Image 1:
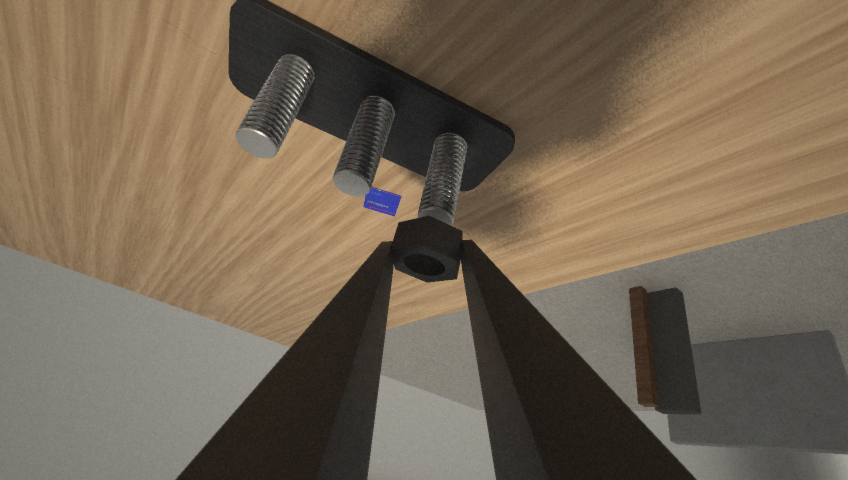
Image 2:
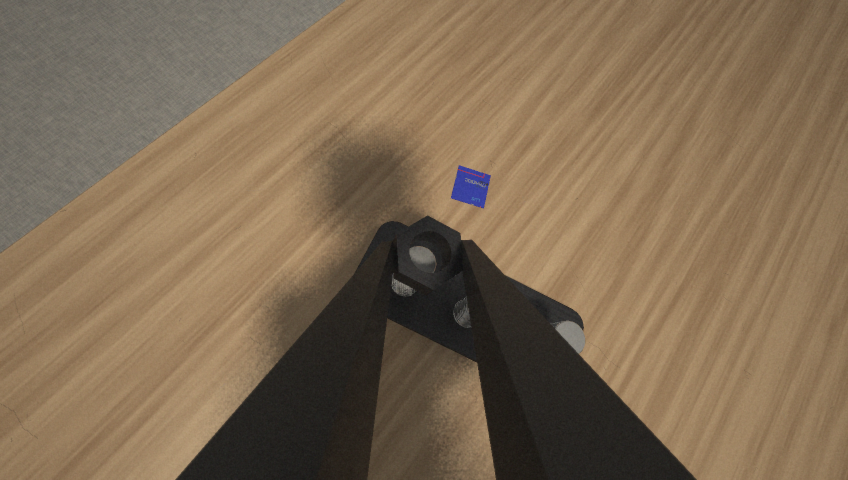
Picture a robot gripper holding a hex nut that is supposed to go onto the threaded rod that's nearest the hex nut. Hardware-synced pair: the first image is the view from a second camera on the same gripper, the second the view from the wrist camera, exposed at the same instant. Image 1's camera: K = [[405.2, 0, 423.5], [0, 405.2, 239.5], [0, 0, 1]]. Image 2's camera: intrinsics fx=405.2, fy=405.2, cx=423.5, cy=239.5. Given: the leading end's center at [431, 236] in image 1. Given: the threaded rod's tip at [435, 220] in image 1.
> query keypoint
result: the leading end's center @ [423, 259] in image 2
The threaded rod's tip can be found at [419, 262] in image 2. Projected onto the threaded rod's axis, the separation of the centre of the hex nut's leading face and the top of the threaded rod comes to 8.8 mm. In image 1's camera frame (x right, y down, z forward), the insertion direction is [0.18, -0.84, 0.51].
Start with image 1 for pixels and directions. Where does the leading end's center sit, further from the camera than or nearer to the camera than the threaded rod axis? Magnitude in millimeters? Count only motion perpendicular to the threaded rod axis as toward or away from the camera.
1.0 mm nearer
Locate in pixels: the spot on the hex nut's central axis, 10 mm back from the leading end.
[426, 257]
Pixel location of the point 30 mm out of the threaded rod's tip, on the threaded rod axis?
[421, 284]
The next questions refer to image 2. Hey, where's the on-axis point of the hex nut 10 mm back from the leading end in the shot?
[428, 254]
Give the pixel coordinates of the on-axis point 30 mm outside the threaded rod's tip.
[433, 243]
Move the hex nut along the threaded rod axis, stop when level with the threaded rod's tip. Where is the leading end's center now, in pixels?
[419, 264]
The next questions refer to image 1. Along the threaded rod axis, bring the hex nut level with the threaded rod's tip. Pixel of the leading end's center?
[435, 218]
